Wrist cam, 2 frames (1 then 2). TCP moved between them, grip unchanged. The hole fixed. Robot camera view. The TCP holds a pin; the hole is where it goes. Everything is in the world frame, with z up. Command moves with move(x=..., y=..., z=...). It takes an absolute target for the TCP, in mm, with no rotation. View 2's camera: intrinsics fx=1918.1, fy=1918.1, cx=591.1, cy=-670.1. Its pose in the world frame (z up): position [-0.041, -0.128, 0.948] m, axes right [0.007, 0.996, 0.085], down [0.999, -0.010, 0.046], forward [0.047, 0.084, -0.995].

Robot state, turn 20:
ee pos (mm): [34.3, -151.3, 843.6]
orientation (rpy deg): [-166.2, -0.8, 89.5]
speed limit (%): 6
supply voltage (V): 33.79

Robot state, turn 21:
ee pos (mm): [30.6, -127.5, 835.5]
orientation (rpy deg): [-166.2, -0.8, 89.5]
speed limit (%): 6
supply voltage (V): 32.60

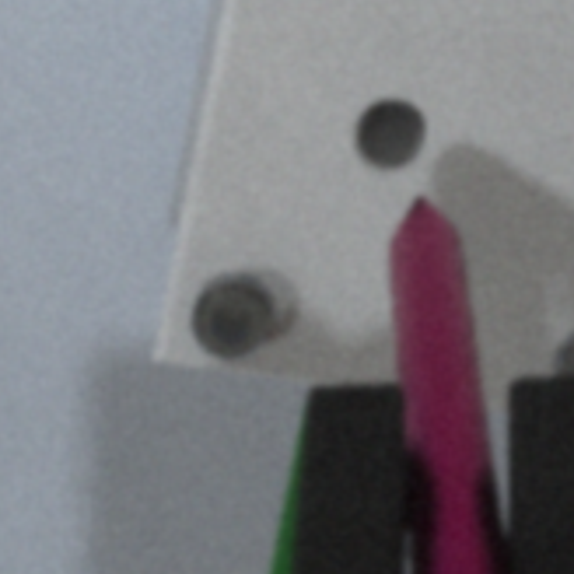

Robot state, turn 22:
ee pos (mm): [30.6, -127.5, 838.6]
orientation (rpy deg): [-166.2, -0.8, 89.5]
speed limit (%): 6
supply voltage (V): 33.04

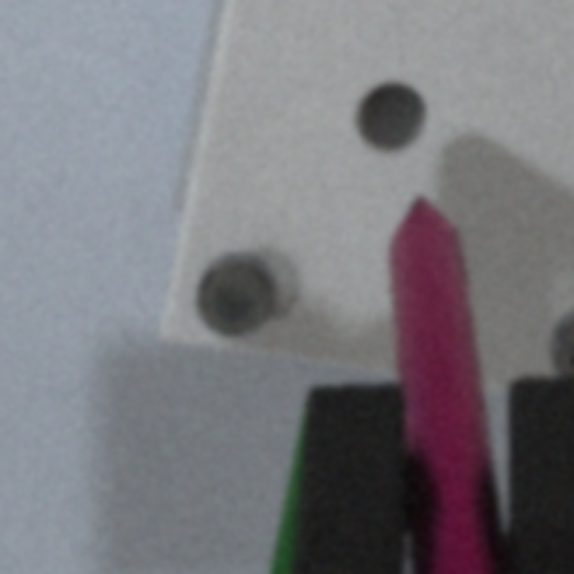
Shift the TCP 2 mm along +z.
move(x=30.6, y=-127.5, z=840.6)
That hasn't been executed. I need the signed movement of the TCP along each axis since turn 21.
[0.0, 0.0, 3.1]
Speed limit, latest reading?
6%
